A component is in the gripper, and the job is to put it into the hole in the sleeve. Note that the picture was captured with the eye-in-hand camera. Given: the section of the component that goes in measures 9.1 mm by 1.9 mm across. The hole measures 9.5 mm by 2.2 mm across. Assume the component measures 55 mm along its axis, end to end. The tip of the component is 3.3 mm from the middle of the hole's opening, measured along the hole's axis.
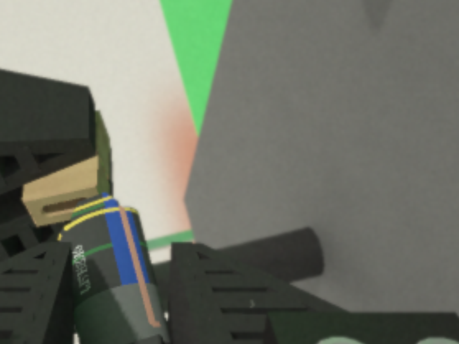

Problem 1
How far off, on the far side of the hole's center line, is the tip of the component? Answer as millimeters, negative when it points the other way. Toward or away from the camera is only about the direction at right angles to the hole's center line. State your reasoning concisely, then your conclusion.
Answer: Leading end at (92, 199), hole at (65, 207)
Gap along the axis ≈ 3.3 mm
Pushed straight in, it lands at (92, 186)
Its miss has a component of 22.0 px toward the camera
Scale that way ≈ 3.87 px/mm
Offset = 22.0 / 3.87 = 5.7 mm
=> -5.7
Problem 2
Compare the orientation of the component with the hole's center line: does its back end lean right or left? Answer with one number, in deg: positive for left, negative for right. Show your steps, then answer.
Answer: Leading end at (92, 199)
30 mm back along its center line: (120, 325)
If it were straight, that would be at (86, 334)
The difference has a component of 33.1 px right
At about 6.49 px/mm, that's 33.1 / 6.49 = 5.1 mm
Its back end leans asin(5.1 / 30) = 10° that way, so its leading end points left
=> -10
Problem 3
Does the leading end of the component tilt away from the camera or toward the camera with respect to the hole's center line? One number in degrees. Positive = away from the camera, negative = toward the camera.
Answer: 4
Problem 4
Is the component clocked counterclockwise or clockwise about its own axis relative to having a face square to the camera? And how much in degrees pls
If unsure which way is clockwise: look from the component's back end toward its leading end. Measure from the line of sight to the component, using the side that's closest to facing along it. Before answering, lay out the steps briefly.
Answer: Across its leading end, its midline runs from (77, 204) to (107, 193)
Square to the camera, that would run from (76, 202) to (108, 195)
So it's rolled about 9° counterclockwise
=> Counterclockwise, 9°
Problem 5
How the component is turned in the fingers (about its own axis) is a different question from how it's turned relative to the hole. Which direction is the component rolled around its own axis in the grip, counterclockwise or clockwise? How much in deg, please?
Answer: Counterclockwise, 17°
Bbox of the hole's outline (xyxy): [40, 198, 90, 215]
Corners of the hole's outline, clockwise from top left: (40, 207), (87, 198), (90, 206), (45, 215)
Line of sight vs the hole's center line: 44°
